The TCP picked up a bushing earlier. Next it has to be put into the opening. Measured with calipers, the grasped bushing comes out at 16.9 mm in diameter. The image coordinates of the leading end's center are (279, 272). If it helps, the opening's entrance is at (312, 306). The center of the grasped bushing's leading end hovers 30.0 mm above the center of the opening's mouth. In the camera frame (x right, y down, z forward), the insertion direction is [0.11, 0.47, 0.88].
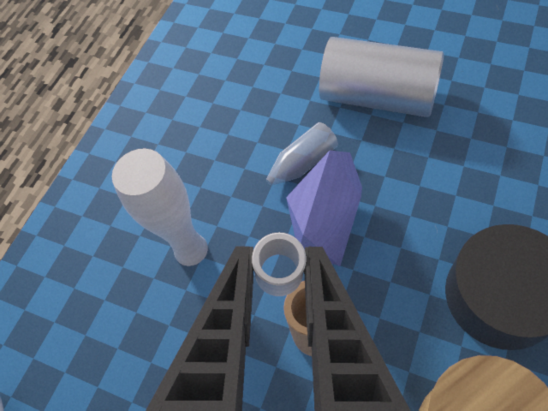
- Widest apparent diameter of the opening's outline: 43 px
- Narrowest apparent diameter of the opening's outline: 42 px
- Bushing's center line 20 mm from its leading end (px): (279, 259)
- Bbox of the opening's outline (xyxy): [291, 286, 334, 328]
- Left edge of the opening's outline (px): (291, 311)
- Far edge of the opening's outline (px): (307, 286)
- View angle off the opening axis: 17°
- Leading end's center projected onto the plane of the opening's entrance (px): (286, 298)
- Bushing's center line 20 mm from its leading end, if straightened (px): (272, 250)
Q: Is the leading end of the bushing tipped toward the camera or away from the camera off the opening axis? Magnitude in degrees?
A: Away, 10°
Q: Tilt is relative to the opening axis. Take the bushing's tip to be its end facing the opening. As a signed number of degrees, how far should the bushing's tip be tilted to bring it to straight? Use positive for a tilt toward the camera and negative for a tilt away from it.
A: +10°
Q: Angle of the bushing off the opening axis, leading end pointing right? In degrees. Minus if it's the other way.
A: -4
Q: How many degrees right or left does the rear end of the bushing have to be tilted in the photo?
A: 4° left.
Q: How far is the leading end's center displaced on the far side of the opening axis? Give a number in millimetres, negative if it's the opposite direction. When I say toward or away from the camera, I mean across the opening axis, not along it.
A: +6.0
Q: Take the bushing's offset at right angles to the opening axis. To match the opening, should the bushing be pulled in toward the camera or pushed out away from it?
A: Pulled in
